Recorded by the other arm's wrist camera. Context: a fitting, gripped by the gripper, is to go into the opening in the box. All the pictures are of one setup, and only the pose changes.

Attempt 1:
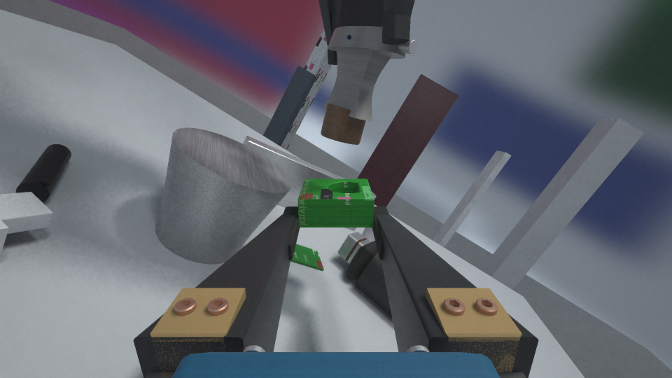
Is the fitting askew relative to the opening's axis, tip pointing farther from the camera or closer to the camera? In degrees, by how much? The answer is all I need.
1° closer
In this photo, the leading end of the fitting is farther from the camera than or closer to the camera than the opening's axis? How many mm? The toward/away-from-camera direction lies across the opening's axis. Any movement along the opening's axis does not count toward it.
1 mm farther
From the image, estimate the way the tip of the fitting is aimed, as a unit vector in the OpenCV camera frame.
[-0.24, 0.93, 0.27]

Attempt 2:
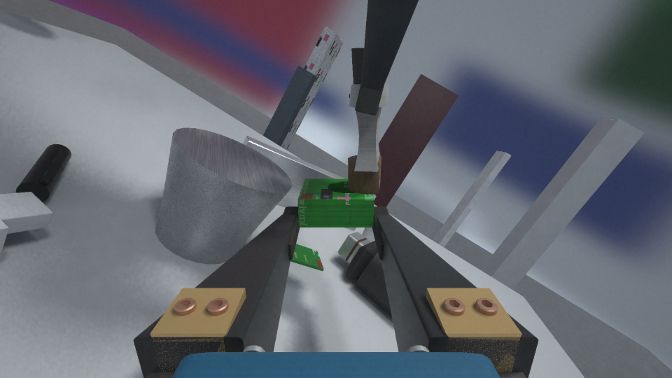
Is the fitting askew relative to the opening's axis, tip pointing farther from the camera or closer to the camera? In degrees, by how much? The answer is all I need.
1° farther
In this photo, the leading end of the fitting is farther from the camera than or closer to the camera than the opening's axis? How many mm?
3 mm closer
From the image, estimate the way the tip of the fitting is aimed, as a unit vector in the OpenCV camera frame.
[0.01, 0.95, 0.31]

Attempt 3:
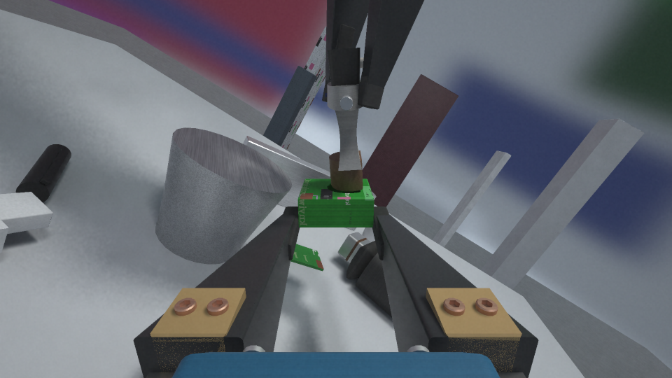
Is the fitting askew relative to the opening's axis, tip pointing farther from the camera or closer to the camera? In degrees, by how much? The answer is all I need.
5° farther
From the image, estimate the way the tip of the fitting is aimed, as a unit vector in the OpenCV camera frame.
[0.07, 0.92, 0.38]

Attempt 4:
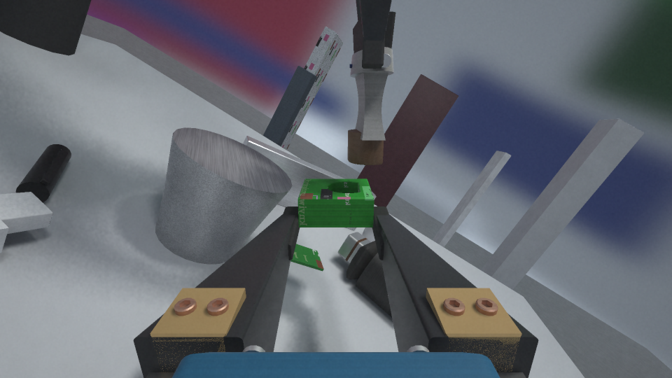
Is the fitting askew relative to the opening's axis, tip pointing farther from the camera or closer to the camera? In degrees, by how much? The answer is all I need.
1° closer
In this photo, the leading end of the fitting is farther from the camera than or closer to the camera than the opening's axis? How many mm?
1 mm farther
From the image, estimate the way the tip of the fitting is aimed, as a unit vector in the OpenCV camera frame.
[0.00, 0.96, 0.28]

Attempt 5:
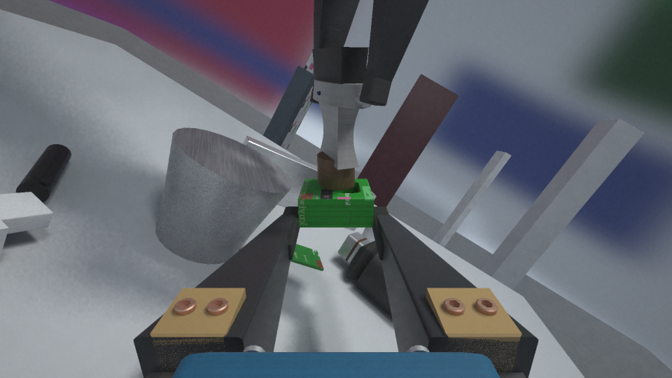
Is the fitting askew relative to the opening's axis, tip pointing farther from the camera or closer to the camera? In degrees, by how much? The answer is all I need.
5° farther
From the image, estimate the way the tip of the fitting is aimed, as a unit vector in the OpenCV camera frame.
[0.00, 0.93, 0.38]

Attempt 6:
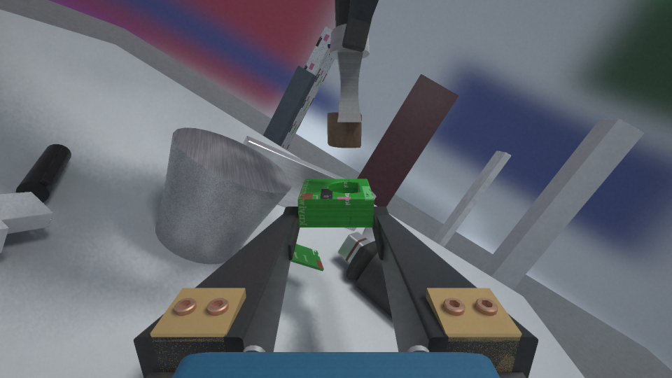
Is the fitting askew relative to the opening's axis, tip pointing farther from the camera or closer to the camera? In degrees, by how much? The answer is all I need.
0°
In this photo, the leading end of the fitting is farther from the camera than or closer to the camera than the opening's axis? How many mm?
0 mm
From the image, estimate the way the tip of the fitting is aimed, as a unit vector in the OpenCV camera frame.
[0.00, 0.96, 0.30]
